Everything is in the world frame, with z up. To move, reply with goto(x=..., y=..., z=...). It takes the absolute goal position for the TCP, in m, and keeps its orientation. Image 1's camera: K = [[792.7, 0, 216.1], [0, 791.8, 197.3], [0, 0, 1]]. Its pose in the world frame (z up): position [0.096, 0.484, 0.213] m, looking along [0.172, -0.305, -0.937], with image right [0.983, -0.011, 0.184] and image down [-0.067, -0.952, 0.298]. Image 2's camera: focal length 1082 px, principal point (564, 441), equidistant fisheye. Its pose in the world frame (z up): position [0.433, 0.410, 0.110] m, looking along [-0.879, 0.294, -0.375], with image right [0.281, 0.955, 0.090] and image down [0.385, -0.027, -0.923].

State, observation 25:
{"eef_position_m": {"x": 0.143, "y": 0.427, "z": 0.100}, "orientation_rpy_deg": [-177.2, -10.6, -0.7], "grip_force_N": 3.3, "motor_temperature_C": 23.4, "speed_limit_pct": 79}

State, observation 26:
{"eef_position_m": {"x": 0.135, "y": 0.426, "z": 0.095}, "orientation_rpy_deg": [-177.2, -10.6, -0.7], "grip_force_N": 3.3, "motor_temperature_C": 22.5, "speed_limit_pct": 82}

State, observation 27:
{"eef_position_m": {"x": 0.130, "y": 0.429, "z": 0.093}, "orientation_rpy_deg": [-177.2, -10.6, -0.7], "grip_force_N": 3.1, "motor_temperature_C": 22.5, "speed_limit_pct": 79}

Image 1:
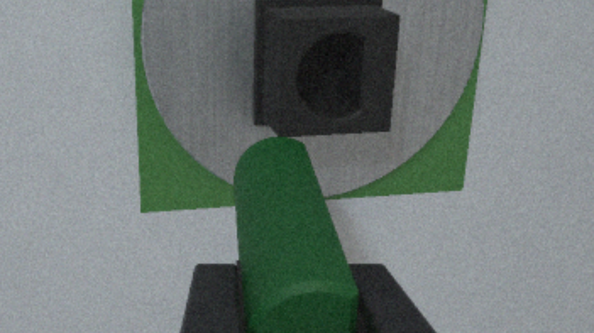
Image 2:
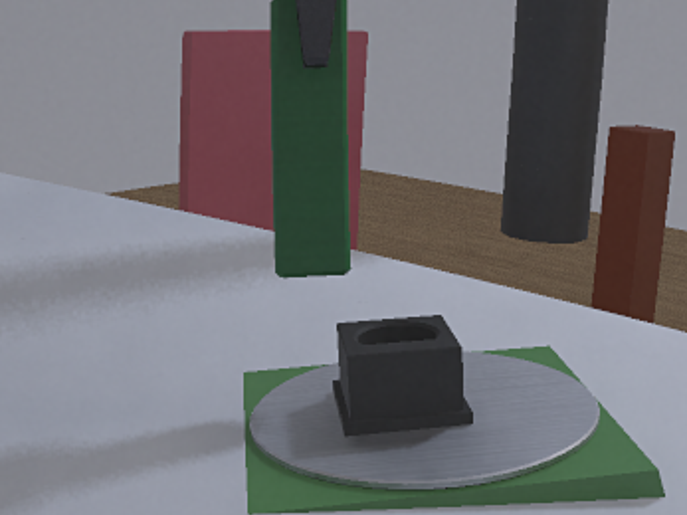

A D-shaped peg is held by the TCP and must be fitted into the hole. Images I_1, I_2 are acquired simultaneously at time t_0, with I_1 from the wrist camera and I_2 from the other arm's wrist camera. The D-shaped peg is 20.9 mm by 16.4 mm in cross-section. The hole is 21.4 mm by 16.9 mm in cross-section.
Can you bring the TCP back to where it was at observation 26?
goto(x=0.135, y=0.426, z=0.095)
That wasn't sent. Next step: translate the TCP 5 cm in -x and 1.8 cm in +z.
goto(x=0.080, y=0.429, z=0.111)
